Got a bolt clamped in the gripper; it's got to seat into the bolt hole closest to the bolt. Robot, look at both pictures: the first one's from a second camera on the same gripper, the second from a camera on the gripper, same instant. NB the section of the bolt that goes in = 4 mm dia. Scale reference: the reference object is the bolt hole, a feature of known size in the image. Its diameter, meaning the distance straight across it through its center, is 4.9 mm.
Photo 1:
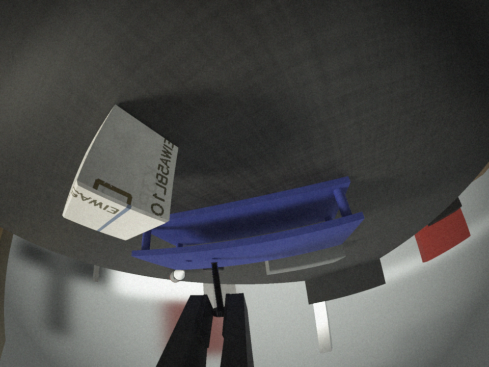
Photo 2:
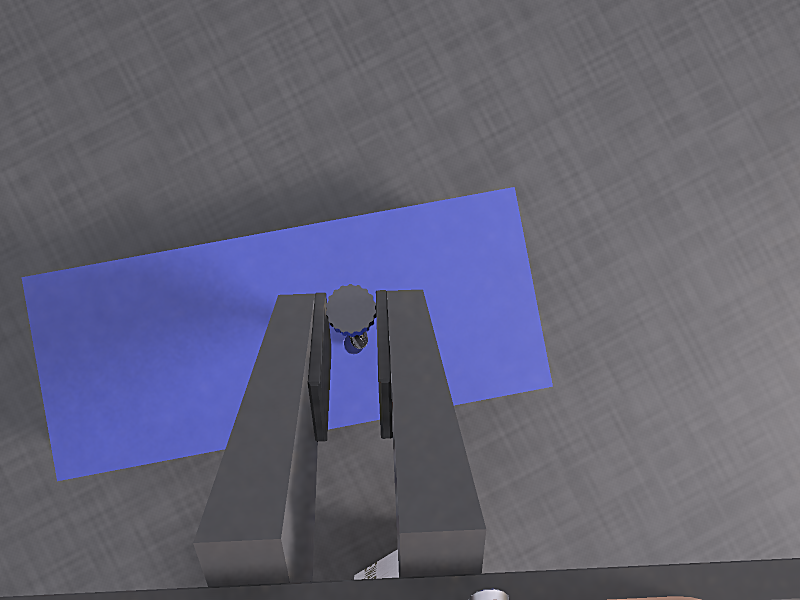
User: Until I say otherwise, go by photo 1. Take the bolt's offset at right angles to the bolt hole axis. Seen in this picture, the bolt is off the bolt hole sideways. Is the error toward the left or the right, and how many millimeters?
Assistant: Toward the left, 1.3 mm
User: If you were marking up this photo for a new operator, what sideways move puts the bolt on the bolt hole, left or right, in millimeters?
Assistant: Right, 1.3 mm
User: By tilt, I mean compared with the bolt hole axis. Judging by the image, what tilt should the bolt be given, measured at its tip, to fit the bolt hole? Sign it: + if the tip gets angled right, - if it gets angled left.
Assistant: 3.9°
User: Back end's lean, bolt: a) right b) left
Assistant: a
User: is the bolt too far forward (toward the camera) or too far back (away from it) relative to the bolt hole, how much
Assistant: too far back, 1.0 mm
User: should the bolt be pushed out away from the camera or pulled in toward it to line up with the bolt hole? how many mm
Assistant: pulled in toward the camera, 1.0 mm
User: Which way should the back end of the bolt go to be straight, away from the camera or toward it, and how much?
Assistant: Toward the camera, 13.1 degrees.
